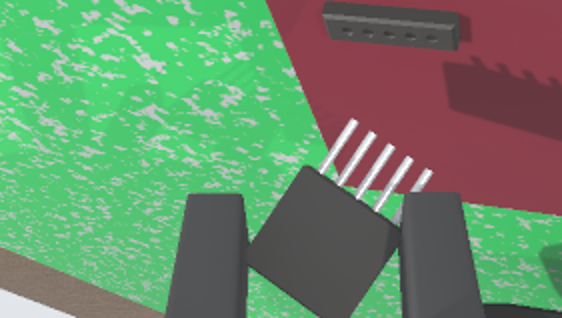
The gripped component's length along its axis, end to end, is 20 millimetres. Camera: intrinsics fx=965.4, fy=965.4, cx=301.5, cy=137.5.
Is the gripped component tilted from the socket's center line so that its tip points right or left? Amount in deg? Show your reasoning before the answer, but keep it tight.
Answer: Tip at [392, 145]
20 mm back along its center line: [293, 291]
If it were straight, that would be at [356, 316]
The difference has a component of 68.7 px left
At about 9.16 px/mm, that's 68.7 / 9.16 = 7.5 mm
Its back end leans asin(7.5 / 20) = 22° that way, so its tip points right
=> 22° right

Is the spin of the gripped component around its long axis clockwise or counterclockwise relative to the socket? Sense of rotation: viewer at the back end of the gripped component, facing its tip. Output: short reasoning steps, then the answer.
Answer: Across its tip, its midline runs from [351, 118] to [433, 172]
Matched to the socket, that would run from [353, 119] to [432, 172]
So it's rolled about 9° clockwise
=> clockwise

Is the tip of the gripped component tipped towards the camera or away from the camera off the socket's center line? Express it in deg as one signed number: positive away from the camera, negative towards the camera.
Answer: -23

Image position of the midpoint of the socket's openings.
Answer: [389, 34]

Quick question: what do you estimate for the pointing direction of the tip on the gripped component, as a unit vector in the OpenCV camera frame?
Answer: [0.56, -0.83, -0.03]

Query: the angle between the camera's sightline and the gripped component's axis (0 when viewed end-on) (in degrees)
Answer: 89

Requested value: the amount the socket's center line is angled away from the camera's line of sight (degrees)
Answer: 60

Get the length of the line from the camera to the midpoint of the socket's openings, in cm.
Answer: 11.5 cm

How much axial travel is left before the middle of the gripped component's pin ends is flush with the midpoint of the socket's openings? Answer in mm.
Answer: 13.7 mm

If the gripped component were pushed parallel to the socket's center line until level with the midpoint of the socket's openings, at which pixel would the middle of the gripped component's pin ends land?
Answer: [413, 41]

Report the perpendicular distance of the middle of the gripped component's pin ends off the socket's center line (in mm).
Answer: 3.0
